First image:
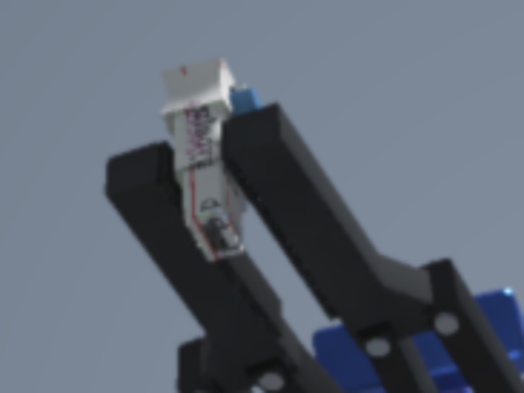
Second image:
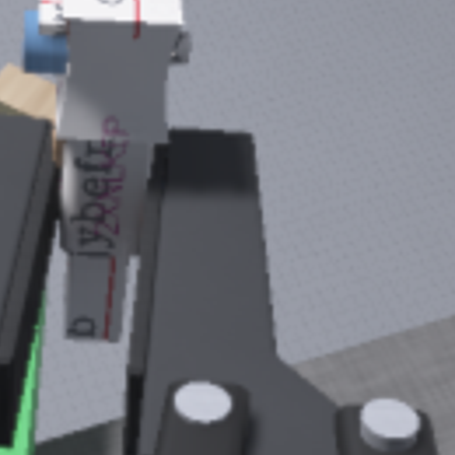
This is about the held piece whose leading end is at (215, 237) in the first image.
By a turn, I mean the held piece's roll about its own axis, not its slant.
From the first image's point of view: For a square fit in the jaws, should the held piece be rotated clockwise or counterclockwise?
counterclockwise
